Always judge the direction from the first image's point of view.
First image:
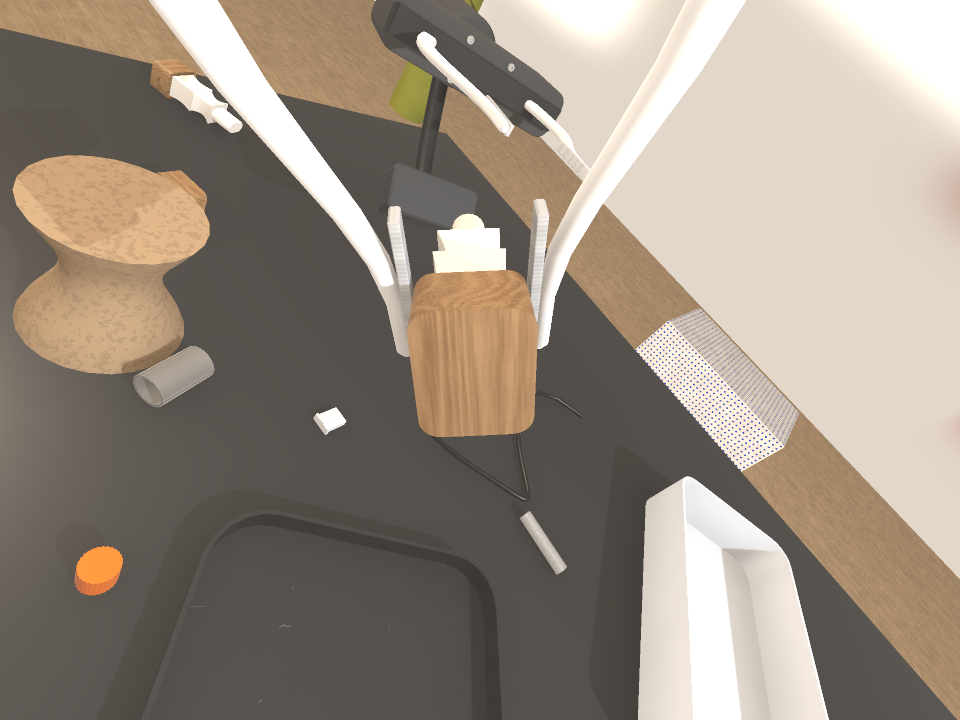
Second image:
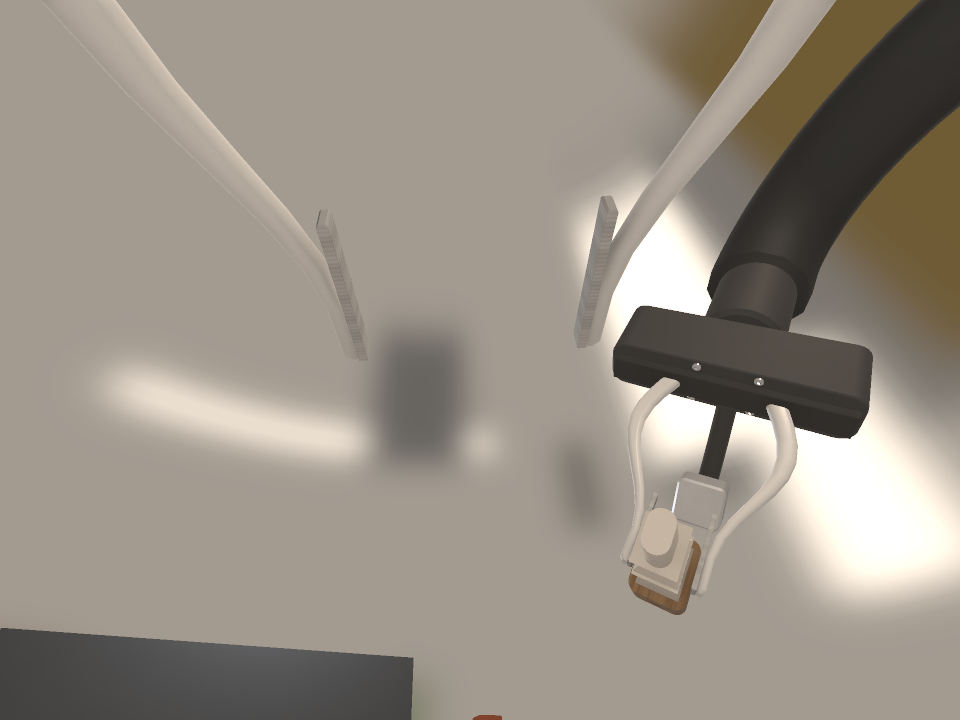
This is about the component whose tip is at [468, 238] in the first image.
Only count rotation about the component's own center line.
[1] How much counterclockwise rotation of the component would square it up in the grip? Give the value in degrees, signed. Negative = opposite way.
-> 0

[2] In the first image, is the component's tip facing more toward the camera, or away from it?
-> Away
